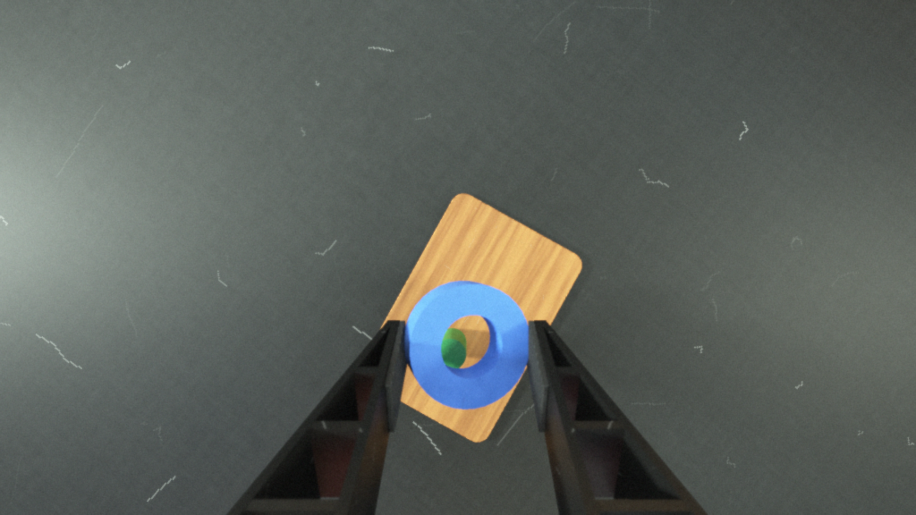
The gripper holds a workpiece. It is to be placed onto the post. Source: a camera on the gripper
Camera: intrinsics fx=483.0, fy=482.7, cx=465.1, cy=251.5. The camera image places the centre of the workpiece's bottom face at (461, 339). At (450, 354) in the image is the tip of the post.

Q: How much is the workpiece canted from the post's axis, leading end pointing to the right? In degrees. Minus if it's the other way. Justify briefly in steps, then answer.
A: Leading end at (461, 339)
10 mm back along its center line: (470, 345)
If it were straight, that would be at (461, 344)
The difference has a component of 8.6 px to the right
At about 3.04 px/mm, that's 8.6 / 3.04 = 2.8 mm
Its tail end leans asin(2.8 / 10) = 16° that way, so its leading end points to the left
=> -16
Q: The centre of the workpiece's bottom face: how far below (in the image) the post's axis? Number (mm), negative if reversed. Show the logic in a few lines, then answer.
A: Leading end at (461, 339), post at (450, 354)
Gap along the axis ≈ 9.1 mm
Pushed straight on, it lands at (462, 334)
Its miss has a component of 20.1 px toward the top of the picture
Scale that way ≈ 2.72 px/mm
Offset = 20.1 / 2.72 = 7.4 mm
=> -7.4
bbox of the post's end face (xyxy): [434, 338, 466, 370]
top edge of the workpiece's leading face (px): (462, 280)
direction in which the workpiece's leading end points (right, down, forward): [-0.28, -0.04, 0.96]
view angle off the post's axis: 12 degrees
